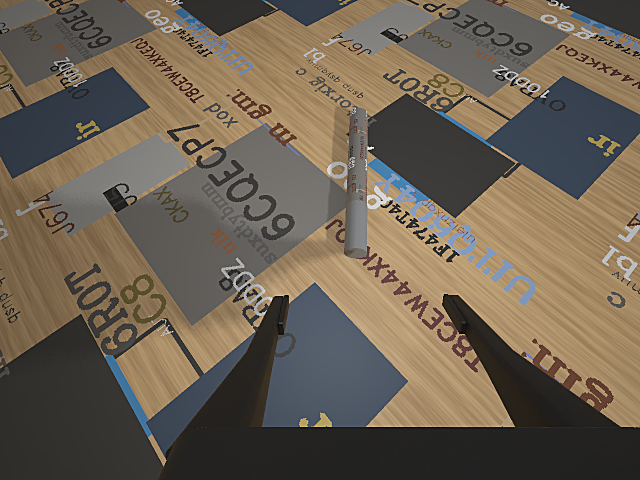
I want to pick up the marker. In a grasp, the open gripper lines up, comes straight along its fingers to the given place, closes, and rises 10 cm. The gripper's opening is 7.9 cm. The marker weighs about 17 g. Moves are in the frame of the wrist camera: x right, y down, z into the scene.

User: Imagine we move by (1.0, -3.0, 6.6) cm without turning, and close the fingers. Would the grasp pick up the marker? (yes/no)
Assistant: yes
